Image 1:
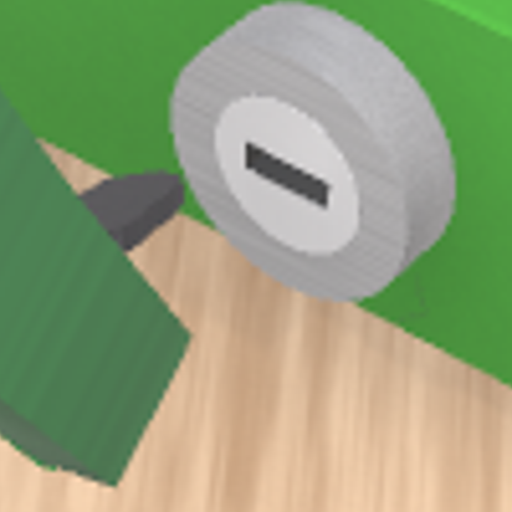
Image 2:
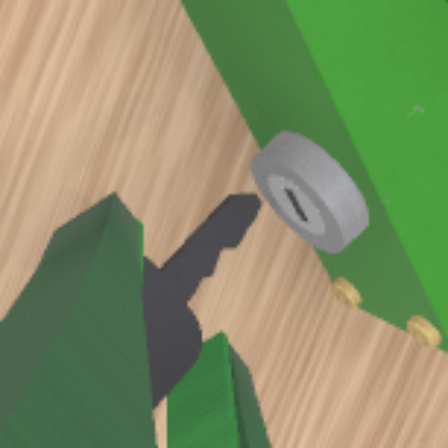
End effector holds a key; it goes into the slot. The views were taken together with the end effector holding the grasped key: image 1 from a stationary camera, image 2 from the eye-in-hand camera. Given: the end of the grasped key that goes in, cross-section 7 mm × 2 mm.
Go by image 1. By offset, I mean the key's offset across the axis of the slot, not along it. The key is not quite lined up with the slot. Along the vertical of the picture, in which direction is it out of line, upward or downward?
Upward

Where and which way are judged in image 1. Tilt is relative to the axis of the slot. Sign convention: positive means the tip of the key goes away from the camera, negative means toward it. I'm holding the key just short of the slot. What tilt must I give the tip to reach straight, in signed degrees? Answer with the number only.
-6

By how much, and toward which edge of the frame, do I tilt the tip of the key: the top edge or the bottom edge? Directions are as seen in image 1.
7° toward the top edge

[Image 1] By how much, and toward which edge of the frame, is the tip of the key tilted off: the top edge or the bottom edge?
7° toward the bottom edge

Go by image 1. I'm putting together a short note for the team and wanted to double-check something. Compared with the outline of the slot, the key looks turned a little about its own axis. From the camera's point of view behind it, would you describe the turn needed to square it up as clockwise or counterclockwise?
Clockwise

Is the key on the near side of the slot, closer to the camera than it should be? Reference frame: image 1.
No

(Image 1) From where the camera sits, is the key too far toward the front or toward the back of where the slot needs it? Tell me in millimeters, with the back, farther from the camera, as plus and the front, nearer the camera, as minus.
+4 mm

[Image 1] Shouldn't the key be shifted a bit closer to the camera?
Yes
